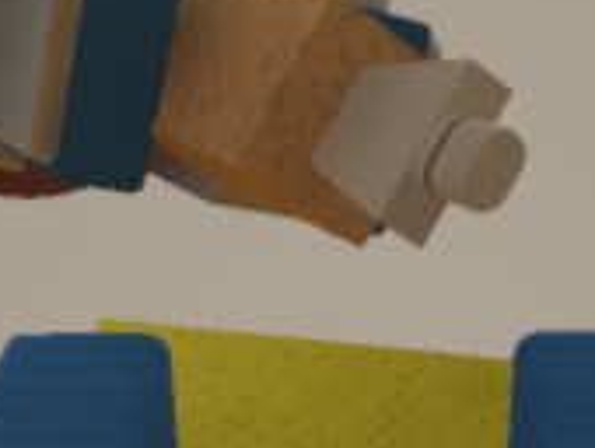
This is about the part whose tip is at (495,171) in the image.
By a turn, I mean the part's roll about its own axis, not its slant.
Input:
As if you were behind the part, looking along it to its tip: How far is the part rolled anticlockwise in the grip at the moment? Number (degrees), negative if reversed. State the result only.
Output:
+20

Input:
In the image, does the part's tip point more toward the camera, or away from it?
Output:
Toward

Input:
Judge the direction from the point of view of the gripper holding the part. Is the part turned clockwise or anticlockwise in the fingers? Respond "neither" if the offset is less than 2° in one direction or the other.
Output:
Anticlockwise
